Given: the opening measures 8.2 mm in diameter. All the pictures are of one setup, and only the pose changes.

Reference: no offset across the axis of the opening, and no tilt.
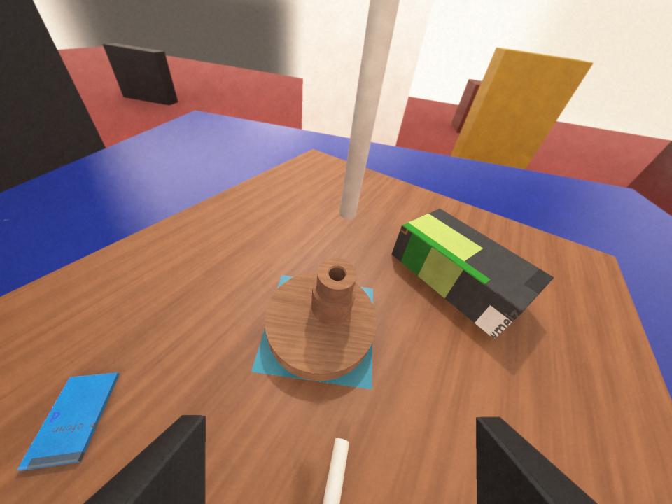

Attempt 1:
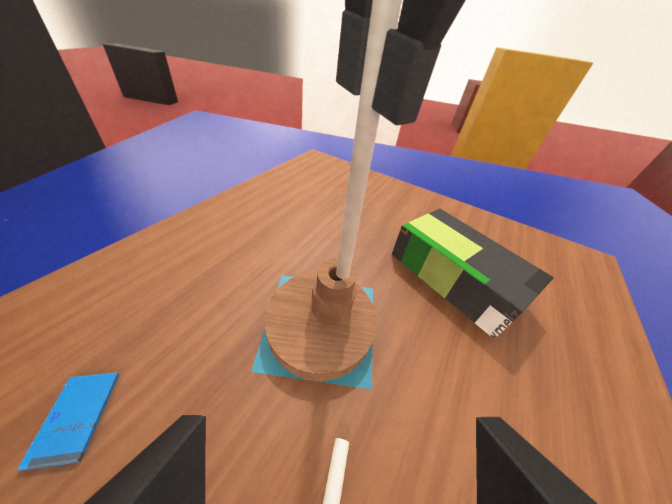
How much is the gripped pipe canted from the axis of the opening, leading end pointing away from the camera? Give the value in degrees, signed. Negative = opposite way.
-3
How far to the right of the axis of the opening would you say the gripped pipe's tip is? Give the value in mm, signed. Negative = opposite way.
3

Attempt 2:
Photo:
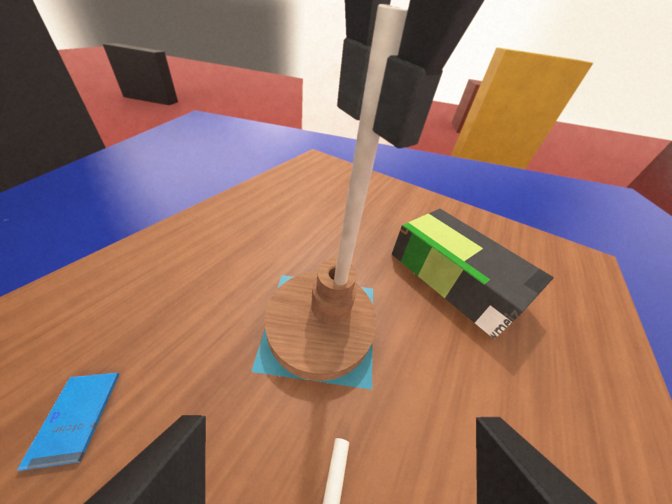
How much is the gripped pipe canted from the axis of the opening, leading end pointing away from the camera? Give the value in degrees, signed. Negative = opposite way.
0
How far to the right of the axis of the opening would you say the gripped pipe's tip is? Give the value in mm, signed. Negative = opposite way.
2

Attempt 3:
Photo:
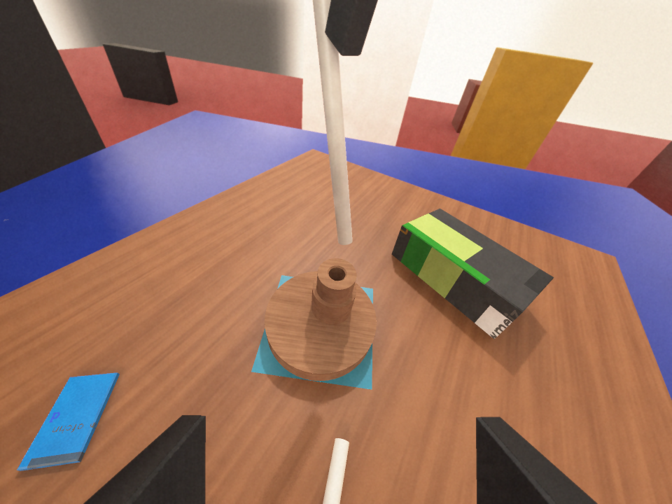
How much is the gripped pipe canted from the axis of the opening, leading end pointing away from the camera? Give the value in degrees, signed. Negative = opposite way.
-16
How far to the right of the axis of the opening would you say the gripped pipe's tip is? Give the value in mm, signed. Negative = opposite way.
1

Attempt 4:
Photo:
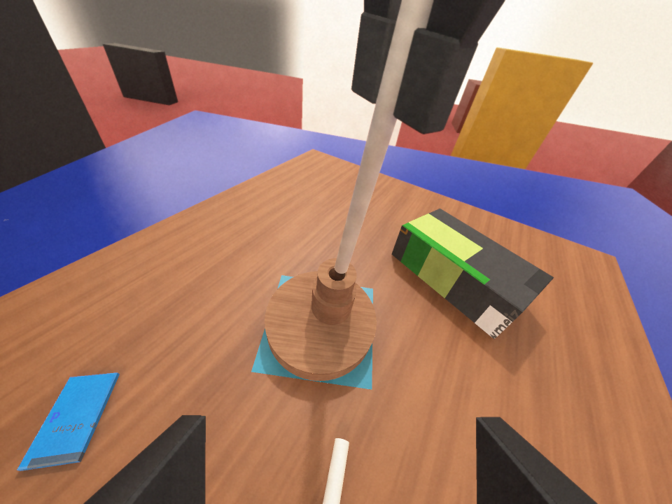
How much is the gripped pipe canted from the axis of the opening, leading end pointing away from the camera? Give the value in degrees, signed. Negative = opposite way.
4
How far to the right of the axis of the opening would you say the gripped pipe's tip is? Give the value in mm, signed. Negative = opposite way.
1

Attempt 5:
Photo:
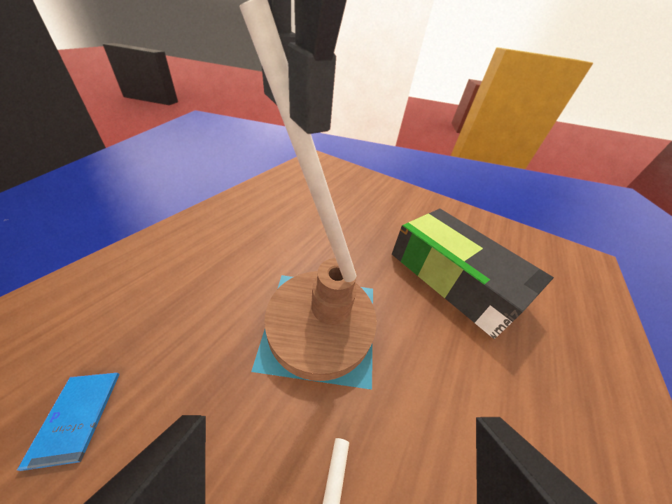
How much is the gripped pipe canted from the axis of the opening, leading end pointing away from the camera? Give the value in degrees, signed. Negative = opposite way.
-1
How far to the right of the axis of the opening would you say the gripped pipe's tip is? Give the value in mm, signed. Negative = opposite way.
6

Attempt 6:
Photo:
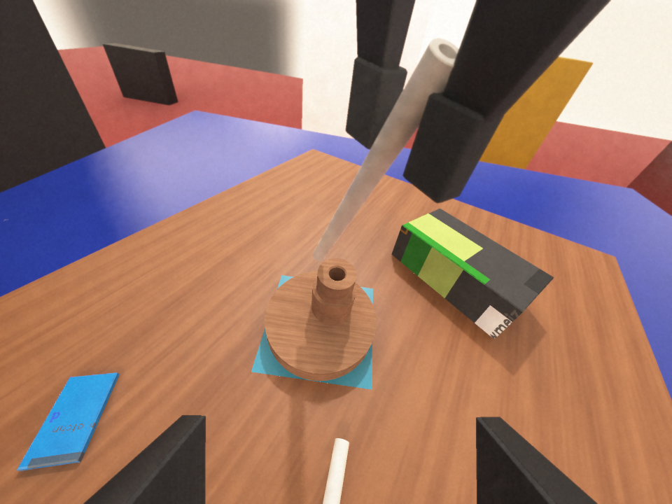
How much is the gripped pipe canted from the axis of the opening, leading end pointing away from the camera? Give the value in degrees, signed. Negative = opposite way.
20
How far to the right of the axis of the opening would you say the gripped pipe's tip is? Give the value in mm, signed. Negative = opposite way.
-10

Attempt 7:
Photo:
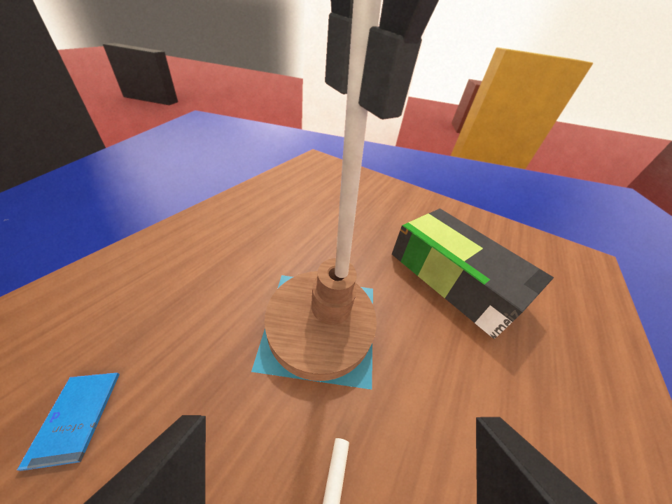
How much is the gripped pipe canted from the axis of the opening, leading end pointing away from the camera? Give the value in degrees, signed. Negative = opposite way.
-4
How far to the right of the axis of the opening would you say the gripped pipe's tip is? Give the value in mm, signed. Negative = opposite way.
2
